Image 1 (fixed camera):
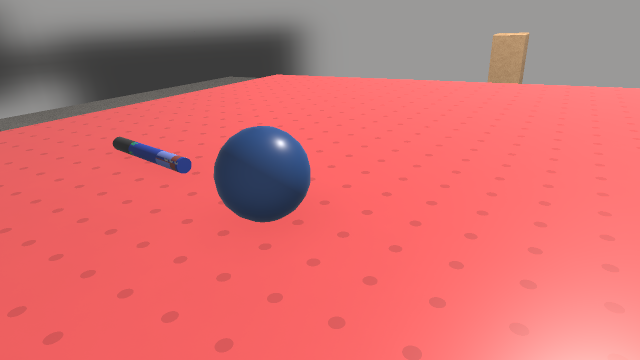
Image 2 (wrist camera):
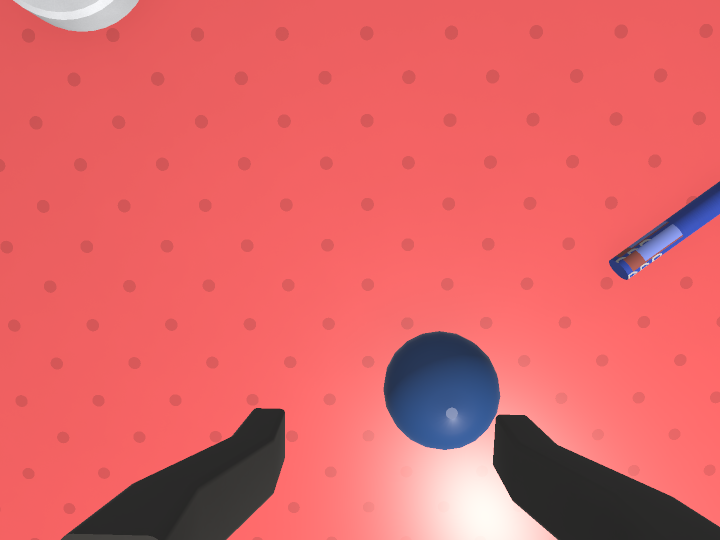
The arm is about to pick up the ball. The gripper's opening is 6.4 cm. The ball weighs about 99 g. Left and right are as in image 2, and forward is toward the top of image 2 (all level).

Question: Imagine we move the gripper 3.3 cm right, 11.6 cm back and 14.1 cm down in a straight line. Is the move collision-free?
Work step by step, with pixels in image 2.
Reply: Path of the gripper's tip: (389, 438) to (426, 504)
Height above the table: 16.5 cm to 2.4 cm
Nothing is in the way.
Answer: Yes
